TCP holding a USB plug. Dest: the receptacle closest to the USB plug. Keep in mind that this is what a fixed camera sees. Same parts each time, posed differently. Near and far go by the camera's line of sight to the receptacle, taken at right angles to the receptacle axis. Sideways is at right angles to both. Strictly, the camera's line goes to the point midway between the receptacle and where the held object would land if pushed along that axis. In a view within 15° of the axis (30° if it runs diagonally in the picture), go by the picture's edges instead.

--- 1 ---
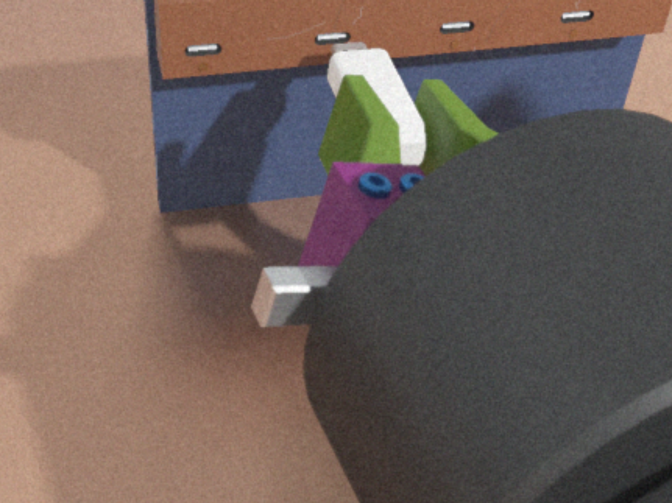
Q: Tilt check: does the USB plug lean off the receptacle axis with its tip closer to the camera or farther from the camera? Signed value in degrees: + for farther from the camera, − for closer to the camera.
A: -4
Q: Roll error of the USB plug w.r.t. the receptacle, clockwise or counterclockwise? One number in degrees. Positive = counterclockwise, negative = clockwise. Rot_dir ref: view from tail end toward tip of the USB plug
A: -3
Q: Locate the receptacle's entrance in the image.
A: x=332, y=38
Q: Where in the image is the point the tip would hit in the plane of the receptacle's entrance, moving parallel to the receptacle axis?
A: x=340, y=32

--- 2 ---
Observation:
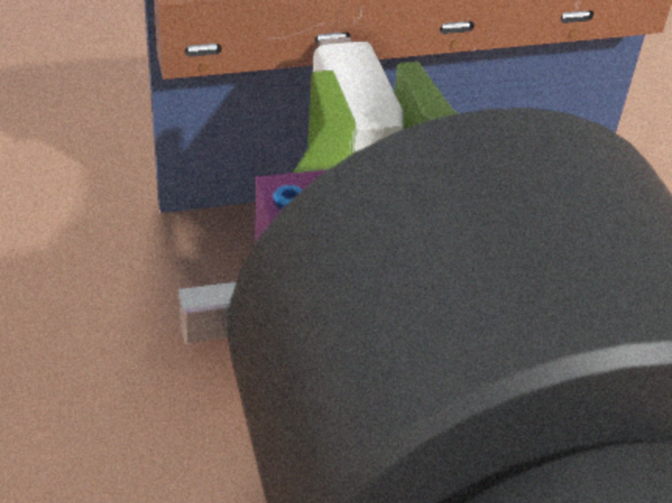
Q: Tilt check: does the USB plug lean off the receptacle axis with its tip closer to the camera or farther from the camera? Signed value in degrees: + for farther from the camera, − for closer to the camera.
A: 0
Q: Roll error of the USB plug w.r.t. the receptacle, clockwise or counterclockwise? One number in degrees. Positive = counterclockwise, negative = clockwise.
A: 0
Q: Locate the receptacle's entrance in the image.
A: x=332, y=38
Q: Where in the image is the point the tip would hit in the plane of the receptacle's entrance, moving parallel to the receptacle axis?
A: x=332, y=38

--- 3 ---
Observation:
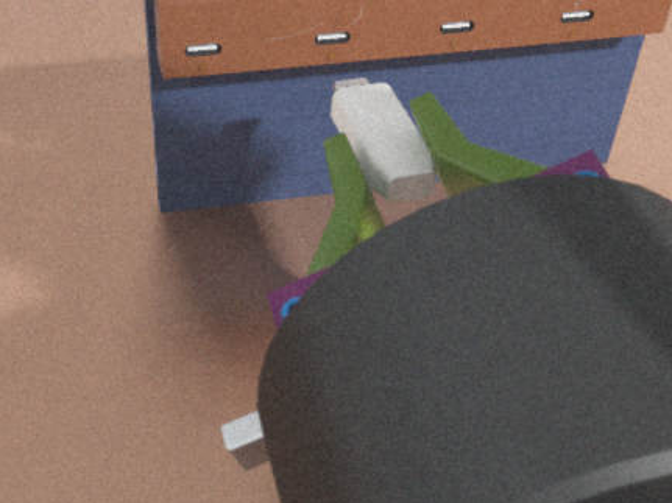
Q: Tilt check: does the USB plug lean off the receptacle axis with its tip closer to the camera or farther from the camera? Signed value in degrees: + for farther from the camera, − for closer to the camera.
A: -2
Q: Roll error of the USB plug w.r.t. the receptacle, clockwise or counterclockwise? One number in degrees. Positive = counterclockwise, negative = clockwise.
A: -1
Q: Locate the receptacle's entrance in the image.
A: x=332, y=38
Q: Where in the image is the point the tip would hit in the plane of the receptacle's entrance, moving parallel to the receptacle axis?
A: x=332, y=45

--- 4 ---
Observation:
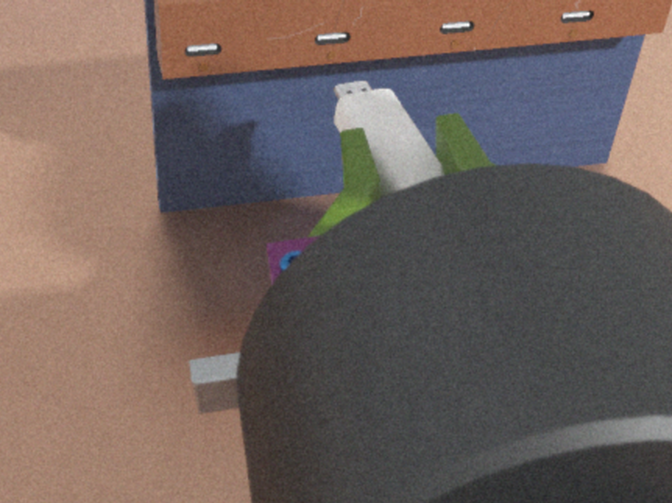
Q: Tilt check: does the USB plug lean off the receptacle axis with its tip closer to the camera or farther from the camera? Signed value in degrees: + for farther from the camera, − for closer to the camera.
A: -9
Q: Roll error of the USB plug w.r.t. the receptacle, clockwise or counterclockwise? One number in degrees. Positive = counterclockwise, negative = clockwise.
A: -3
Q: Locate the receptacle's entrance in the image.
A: x=332, y=38
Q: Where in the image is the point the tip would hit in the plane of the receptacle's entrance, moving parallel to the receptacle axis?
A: x=331, y=45

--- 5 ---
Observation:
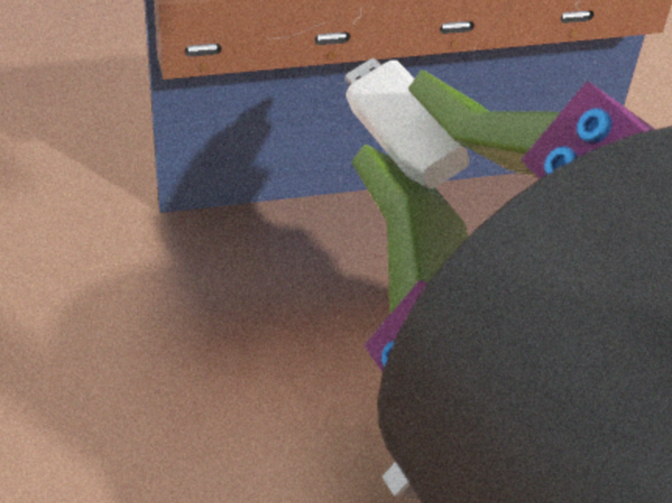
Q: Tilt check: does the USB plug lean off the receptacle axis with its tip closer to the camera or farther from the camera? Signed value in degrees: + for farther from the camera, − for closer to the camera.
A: -5
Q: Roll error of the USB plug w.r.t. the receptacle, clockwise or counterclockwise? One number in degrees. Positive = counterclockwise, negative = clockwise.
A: 23
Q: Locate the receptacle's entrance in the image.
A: x=332, y=38
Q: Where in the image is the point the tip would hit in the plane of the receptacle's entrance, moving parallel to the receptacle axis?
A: x=343, y=33

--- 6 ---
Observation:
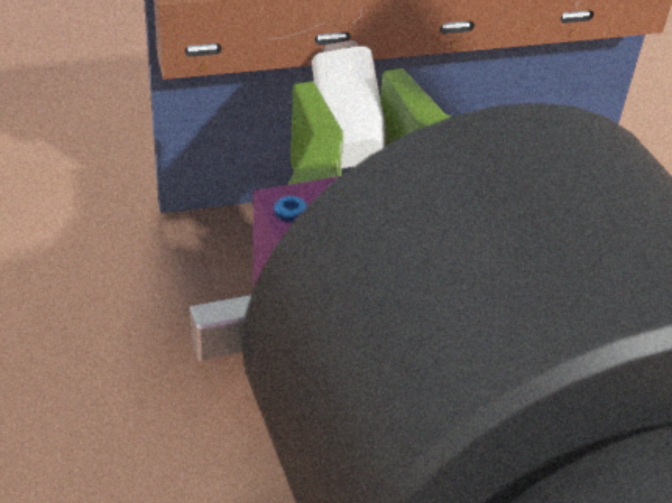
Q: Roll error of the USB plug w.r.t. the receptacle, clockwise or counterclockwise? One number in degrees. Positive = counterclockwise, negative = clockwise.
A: 11
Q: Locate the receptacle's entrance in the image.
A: x=332, y=38
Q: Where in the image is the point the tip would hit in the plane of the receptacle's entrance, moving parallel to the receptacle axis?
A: x=337, y=40

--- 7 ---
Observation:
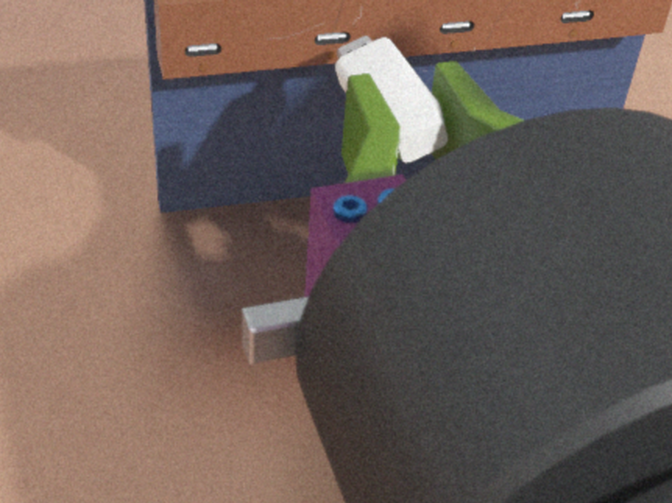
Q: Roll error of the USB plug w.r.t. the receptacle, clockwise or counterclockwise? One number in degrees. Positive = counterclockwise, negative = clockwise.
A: 18
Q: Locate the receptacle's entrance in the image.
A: x=332, y=38
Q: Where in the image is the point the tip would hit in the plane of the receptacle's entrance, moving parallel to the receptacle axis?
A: x=343, y=25

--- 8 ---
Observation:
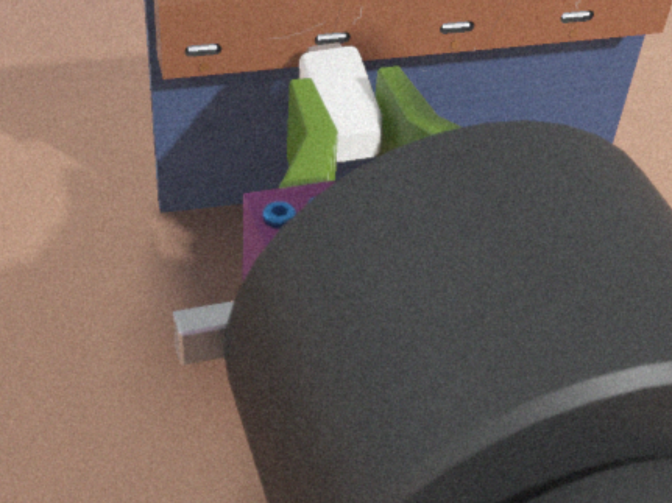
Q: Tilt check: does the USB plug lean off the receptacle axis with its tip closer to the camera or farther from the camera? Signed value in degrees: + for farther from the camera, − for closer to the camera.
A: 2
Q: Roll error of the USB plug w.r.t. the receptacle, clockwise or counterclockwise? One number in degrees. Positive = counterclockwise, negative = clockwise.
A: 6
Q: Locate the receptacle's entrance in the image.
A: x=332, y=38
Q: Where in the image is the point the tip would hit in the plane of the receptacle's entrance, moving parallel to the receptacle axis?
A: x=320, y=40
